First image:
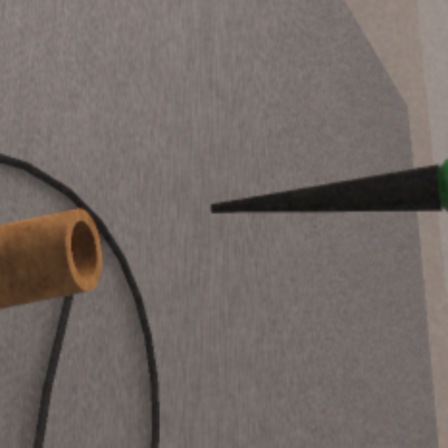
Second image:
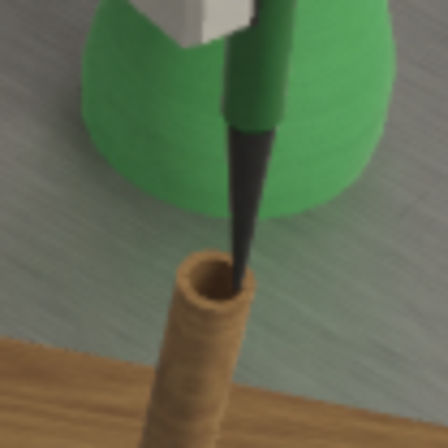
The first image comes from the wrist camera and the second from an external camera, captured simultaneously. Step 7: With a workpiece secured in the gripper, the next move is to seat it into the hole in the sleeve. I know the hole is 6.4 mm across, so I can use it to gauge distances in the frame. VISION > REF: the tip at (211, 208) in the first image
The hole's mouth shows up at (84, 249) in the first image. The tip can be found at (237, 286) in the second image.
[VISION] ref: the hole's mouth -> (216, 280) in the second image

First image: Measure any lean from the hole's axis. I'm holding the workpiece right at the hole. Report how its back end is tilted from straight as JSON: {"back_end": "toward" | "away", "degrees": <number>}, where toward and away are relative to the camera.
{"back_end": "away", "degrees": 4}
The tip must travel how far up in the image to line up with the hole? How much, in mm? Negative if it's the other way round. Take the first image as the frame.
-1.7
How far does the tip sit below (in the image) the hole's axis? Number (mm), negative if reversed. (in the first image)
-1.7
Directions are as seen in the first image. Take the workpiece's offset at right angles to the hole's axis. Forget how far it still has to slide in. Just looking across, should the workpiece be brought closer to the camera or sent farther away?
closer
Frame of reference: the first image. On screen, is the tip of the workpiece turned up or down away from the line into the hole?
up
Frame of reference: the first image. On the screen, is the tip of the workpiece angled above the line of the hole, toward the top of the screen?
Yes
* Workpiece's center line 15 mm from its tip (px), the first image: (339, 196)
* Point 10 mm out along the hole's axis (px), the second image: (230, 219)
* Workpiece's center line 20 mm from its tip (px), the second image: (248, 161)
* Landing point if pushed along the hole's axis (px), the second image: (220, 354)
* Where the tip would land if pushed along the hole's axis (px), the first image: (120, 226)
